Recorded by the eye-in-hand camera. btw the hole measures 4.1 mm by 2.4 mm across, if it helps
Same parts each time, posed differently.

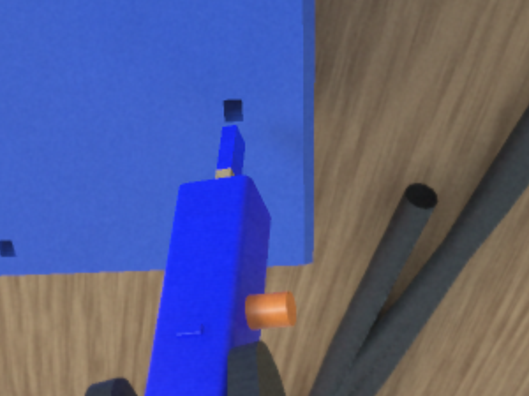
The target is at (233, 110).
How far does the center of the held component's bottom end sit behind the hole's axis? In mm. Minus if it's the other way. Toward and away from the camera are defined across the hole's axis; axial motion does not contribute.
0.2
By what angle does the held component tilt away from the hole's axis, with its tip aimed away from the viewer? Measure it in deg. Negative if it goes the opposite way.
-0.2
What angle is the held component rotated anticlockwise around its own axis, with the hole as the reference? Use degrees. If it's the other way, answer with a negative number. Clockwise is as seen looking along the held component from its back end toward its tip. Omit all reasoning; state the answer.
15.8
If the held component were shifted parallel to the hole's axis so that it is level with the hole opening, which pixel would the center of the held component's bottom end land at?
(233, 111)

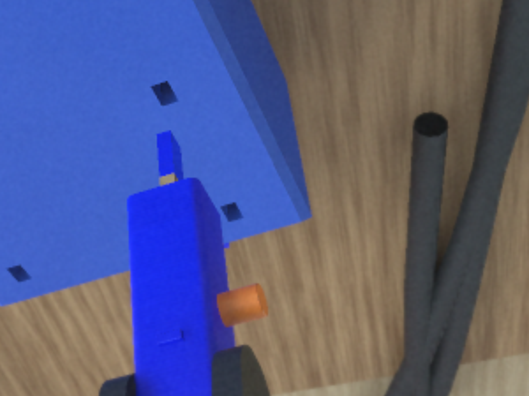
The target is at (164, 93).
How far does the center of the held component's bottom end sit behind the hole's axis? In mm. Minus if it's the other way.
0.0
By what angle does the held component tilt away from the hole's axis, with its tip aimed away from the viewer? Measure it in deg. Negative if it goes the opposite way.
0.0
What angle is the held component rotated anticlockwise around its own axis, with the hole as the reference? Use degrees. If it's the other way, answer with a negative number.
0.0
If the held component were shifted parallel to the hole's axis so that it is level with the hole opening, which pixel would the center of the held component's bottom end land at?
(164, 93)

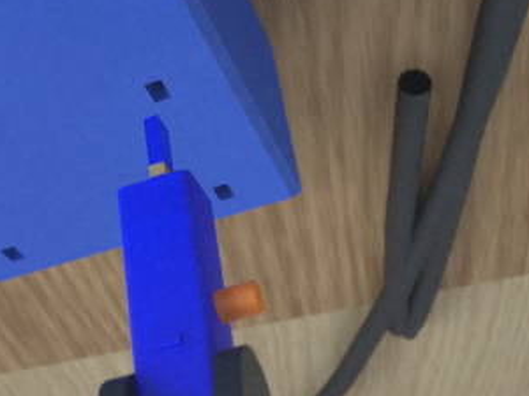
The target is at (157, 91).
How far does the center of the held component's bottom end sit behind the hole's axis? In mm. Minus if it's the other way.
-3.5
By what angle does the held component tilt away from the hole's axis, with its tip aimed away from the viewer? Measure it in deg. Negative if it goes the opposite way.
1.0
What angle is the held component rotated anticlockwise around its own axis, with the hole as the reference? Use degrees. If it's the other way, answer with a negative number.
0.0
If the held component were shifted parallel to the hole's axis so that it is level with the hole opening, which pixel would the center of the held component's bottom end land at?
(149, 75)

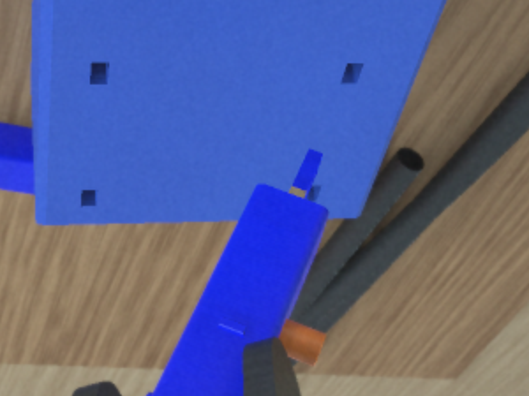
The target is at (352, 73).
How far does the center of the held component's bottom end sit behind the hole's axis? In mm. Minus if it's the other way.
-6.2
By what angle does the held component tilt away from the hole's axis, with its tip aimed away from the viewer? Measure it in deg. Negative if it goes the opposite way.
15.4
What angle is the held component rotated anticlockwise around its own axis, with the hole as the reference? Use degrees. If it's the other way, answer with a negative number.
0.5
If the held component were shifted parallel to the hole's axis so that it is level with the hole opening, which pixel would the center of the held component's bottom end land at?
(289, 59)

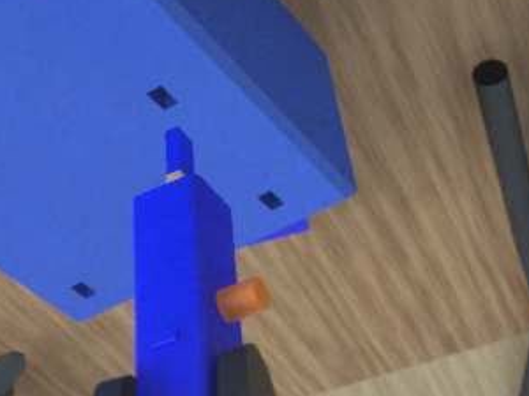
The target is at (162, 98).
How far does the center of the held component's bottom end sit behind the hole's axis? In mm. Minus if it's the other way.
-1.0
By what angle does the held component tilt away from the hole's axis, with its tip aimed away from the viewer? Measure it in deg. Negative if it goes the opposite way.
-0.9
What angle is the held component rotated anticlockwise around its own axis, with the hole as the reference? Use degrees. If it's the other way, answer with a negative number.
-3.8
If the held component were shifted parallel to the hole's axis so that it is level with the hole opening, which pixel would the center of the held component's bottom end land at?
(174, 91)

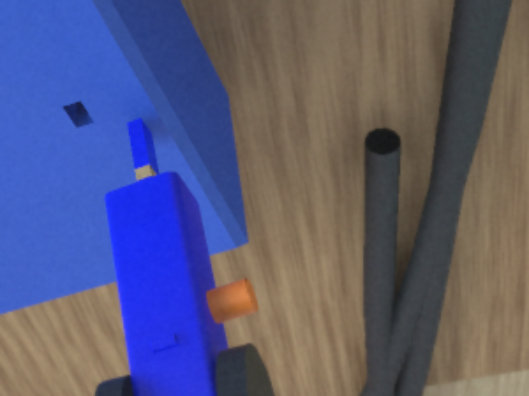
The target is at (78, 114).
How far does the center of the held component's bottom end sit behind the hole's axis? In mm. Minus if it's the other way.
2.2
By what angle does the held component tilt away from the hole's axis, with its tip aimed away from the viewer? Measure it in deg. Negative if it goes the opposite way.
-5.2
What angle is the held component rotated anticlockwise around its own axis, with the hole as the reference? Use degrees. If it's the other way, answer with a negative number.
0.0
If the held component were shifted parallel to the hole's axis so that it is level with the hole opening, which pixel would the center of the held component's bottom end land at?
(139, 125)

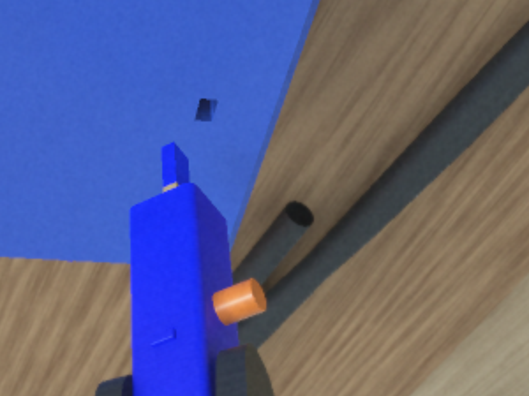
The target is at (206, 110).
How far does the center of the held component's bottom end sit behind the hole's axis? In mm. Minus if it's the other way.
1.0
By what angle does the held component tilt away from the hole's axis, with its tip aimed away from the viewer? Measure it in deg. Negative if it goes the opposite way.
3.9
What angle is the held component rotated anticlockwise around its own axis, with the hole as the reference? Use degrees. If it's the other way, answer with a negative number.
40.5
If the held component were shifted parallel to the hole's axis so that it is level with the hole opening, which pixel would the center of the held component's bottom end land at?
(171, 119)

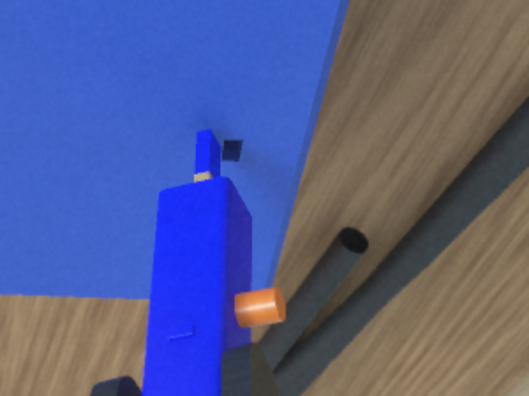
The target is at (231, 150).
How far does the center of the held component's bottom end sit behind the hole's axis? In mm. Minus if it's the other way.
-3.5
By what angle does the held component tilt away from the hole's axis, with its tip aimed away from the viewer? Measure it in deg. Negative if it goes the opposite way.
0.6
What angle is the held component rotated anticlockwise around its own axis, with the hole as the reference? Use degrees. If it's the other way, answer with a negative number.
27.6
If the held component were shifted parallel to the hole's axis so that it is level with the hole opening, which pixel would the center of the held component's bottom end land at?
(208, 133)
